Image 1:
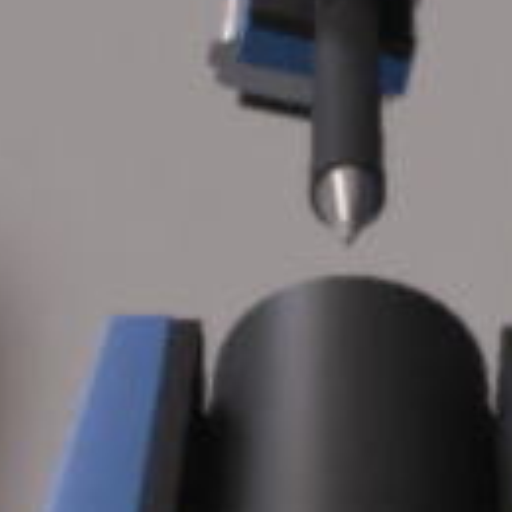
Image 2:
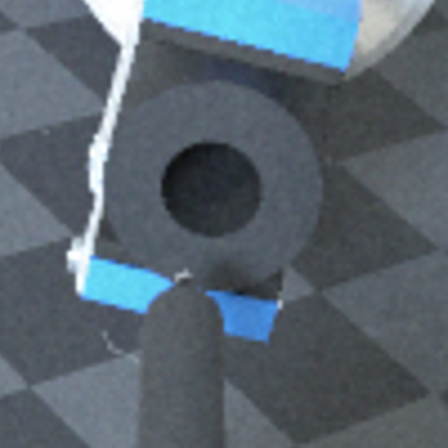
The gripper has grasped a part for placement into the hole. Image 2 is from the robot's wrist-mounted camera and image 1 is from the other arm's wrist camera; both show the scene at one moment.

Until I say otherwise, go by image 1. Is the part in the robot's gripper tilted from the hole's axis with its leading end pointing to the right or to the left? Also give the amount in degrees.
right, 1°
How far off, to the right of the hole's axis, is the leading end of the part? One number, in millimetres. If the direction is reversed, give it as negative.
-0.6
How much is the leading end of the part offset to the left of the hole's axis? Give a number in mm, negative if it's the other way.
0.6
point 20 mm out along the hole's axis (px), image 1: (353, 260)
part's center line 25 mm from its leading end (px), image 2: (181, 409)
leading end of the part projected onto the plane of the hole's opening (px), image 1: (344, 377)
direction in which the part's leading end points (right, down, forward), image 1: [0.01, 0.59, -0.81]
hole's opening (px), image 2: (211, 190)
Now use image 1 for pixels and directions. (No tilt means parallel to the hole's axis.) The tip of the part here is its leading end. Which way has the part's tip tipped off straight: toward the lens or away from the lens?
Toward the lens, by 4°.
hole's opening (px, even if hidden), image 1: (350, 389)
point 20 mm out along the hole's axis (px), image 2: (196, 278)
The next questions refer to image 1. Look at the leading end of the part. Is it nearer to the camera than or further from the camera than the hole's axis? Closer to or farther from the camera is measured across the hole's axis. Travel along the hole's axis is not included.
nearer
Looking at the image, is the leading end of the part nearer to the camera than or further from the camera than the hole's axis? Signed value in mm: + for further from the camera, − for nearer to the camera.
-1.3
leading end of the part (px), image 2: (184, 275)
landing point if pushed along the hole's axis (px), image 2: (200, 182)
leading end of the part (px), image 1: (348, 242)
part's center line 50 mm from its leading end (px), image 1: (346, 39)
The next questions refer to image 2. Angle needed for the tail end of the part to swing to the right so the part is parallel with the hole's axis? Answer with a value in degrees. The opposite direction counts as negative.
-4
